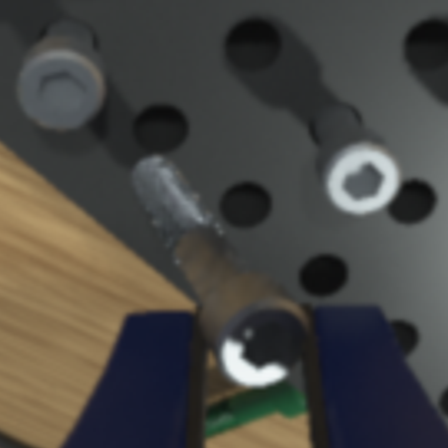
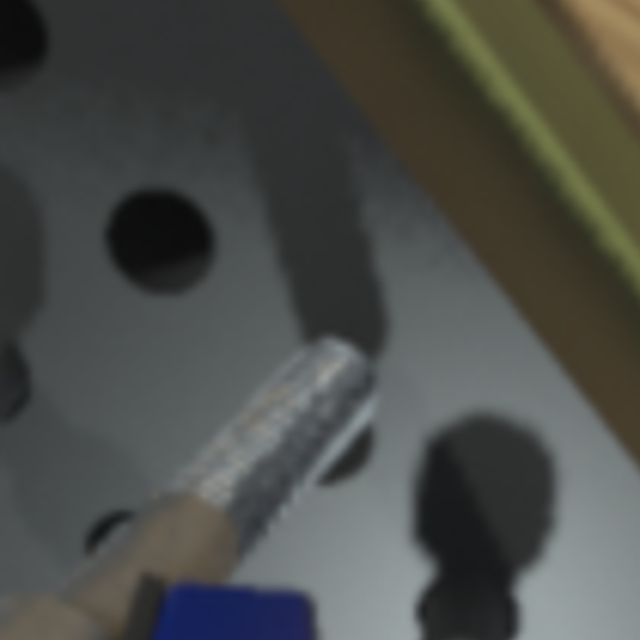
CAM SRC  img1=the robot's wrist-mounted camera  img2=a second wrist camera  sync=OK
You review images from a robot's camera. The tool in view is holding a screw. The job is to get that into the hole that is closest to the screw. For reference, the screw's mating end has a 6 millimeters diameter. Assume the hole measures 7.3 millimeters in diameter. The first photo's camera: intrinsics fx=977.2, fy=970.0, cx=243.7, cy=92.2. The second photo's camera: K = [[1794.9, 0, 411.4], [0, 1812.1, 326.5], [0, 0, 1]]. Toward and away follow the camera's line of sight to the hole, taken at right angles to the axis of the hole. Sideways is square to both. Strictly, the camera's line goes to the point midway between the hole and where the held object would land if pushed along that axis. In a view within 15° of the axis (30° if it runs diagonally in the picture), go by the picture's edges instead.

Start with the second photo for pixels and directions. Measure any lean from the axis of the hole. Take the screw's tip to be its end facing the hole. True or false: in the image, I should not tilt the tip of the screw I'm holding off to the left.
False
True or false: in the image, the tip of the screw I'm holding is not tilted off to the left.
True
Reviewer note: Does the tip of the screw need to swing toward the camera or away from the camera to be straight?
The tip needs to swing 6° away from the camera.
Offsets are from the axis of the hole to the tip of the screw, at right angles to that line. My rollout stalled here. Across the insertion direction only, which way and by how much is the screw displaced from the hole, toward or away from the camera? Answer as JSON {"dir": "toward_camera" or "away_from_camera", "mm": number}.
{"dir": "toward_camera", "mm": 5.4}
